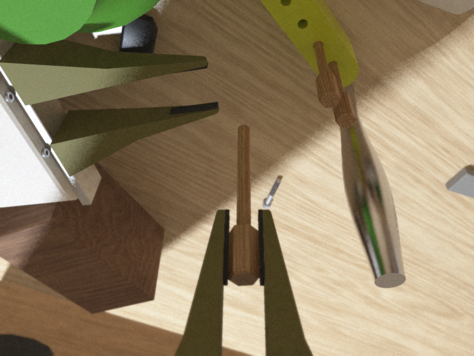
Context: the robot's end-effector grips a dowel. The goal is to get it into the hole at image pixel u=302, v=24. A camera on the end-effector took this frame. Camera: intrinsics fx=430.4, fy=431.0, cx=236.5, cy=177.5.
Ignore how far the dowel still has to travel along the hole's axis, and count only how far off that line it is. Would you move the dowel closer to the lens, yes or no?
Yes

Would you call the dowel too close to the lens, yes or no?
No

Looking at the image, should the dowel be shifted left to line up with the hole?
No

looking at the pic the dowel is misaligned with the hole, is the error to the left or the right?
to the left
